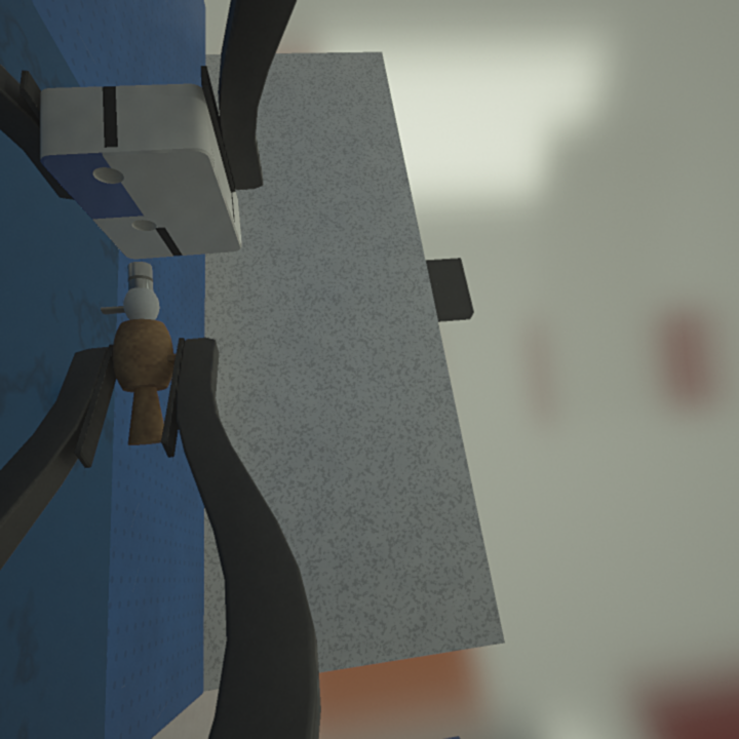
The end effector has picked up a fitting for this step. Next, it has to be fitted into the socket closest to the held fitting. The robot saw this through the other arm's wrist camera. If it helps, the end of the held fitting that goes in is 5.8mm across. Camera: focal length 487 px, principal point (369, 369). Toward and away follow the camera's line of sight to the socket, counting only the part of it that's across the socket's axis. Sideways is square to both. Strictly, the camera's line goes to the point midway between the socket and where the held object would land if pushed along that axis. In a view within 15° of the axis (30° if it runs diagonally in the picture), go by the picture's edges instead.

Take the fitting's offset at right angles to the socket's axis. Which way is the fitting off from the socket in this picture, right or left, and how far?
Left, 2 mm

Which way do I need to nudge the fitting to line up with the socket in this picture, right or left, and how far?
Right, 2 mm

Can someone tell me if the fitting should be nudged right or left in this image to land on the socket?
It should be nudged right.
